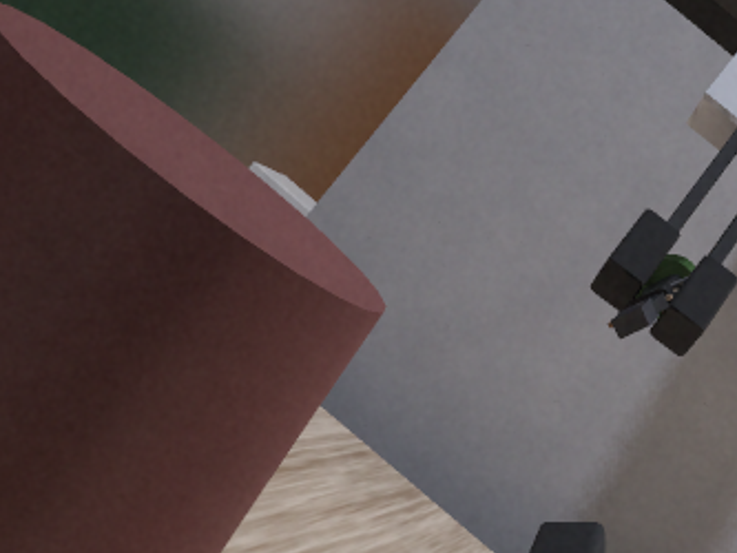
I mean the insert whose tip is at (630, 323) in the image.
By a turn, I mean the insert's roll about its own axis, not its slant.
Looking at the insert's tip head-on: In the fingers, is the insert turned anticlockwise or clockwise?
clockwise
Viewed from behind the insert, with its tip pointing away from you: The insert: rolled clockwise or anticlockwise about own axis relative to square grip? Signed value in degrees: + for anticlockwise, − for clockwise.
28
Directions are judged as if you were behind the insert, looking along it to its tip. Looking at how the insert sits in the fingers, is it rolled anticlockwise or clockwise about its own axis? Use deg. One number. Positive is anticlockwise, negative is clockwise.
28
